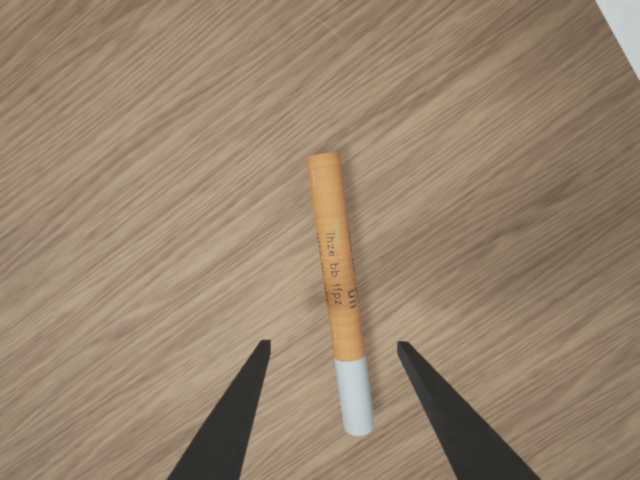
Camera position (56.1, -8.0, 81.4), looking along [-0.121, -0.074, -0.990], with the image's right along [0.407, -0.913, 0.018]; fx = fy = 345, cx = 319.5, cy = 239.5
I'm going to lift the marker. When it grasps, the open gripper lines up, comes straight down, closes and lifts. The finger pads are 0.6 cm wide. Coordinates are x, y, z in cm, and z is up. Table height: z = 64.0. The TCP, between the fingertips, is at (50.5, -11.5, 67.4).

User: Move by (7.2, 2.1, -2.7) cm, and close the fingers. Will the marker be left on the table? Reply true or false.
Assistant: false
